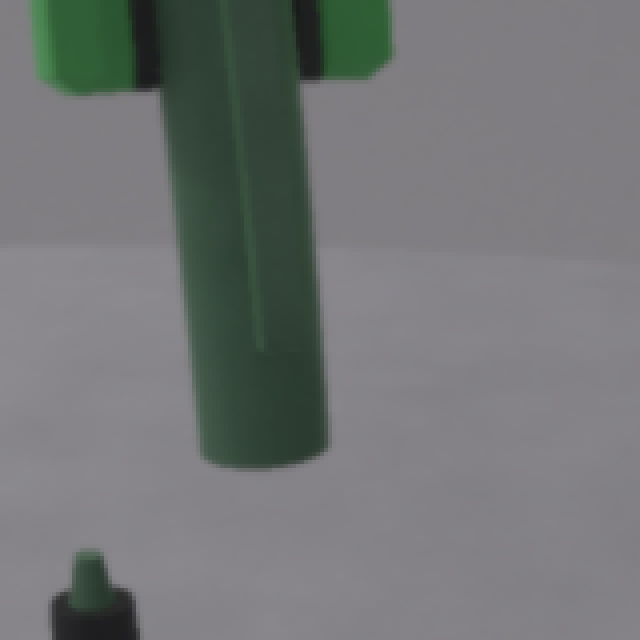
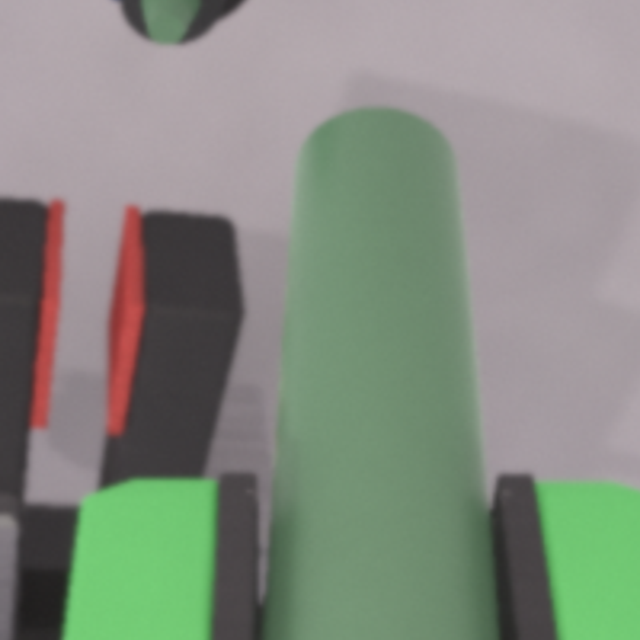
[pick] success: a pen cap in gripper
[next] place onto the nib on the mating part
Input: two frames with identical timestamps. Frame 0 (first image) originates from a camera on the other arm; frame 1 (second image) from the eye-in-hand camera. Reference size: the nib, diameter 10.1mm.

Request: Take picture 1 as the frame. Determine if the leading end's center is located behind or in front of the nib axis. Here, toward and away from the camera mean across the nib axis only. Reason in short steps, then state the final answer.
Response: Picture 1: leading end at (265, 449), nib at (88, 554)
Picture 2: leading end at (376, 173), nib at (165, 30)
Let g be the gap along the axis, d the offset away from picture 1's camera, and s the offset to the right in picture 1
s ≈ 18.7 mm
In picture 1 it looks 9.0 mm out along the axis: 0.93 g + 0.36 d - 0.03 s = 9.0
In picture 2 it looks 8.6 mm out along the axis: 0.49 g - 0.87 d + 0.07 s = 8.6
Solving: g = 11.1 mm, d = -2.1 mm
=> In front
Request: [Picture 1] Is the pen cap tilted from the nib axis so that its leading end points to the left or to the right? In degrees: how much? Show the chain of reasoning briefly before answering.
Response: Leading end at (265, 449)
30 mm back along its center line: (236, 149)
If it were straight, that would be at (249, 148)
The difference has a component of 13.1 px to the left
At about 10.61 px/mm, that's 13.1 / 10.61 = 1.2 mm
Its rear end leans asin(1.2 / 30) = 2° that way, so its leading end points to the right
=> Right, 2°
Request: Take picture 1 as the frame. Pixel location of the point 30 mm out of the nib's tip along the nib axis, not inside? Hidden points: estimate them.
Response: (62, 271)
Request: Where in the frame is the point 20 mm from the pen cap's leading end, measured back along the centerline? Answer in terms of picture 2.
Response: (379, 339)
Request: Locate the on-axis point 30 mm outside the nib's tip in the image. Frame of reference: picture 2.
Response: (130, 250)
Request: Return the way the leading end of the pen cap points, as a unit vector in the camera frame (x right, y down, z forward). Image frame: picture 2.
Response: [0.04, -0.80, 0.60]
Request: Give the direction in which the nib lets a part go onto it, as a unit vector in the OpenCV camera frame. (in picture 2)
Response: [0.00, -0.81, 0.59]
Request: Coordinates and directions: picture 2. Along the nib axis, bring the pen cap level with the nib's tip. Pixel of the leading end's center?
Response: (370, 102)
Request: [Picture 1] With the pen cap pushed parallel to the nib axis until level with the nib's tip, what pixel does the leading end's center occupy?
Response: (268, 551)
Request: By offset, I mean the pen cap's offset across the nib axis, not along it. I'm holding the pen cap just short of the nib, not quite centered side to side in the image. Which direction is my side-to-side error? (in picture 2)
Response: Rightward.
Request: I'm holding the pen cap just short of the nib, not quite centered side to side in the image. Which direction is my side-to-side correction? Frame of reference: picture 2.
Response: Leftward.
